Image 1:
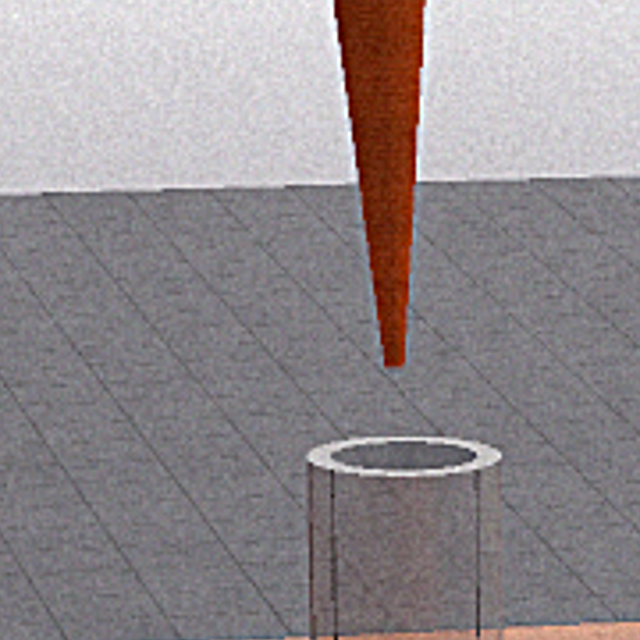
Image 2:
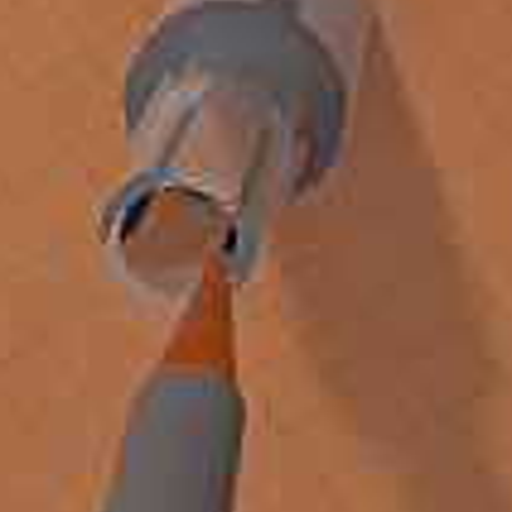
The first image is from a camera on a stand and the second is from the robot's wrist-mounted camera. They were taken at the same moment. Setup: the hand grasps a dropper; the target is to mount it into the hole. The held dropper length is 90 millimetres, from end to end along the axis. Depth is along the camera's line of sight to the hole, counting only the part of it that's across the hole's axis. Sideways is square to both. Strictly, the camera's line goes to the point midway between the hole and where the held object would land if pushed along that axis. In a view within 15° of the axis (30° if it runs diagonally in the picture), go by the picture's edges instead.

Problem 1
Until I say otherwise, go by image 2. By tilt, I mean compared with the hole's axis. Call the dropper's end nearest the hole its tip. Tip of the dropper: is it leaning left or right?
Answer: Left.
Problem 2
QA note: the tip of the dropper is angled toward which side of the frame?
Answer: Left
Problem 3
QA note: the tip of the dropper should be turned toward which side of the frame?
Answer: Right
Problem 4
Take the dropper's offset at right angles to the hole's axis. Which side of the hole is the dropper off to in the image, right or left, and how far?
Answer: Right, 4.3 mm
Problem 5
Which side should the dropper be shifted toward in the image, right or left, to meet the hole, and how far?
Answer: Left, 4.3 mm
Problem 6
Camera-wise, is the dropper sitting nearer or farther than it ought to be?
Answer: nearer
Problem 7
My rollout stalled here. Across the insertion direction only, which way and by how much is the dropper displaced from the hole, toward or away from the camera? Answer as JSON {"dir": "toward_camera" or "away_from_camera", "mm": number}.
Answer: {"dir": "toward_camera", "mm": 3.4}
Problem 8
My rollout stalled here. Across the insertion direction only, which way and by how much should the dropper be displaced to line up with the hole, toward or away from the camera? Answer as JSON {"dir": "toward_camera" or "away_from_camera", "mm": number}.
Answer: {"dir": "away_from_camera", "mm": 3.4}
